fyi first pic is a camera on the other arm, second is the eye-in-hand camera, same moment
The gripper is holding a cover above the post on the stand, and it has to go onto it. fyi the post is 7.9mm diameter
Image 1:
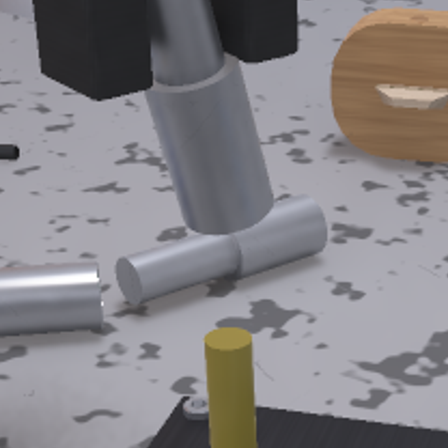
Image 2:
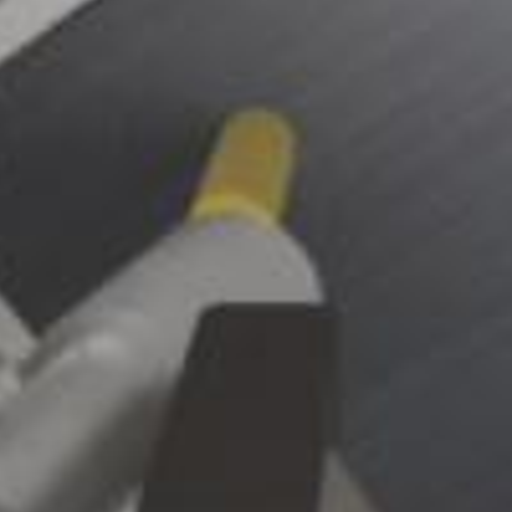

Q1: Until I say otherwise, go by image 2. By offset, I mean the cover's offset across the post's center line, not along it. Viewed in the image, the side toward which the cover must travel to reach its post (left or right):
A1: Left
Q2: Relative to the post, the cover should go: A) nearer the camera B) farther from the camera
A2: B
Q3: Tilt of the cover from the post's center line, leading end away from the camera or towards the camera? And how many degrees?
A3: 5° towards
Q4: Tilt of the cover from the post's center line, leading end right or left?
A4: right
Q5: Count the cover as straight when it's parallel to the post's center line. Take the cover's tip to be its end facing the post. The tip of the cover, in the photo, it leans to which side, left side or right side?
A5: right
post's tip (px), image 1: (228, 338)
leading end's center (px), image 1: (229, 209)
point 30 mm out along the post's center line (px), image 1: (218, 164)
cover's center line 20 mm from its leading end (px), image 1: (197, 96)
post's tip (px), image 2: (230, 234)
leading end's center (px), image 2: (235, 297)
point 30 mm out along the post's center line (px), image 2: (196, 345)
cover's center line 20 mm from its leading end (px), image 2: (143, 385)
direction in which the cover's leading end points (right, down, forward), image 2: [0.24, -0.26, 0.93]
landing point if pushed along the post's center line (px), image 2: (255, 222)
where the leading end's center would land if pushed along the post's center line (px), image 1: (235, 331)
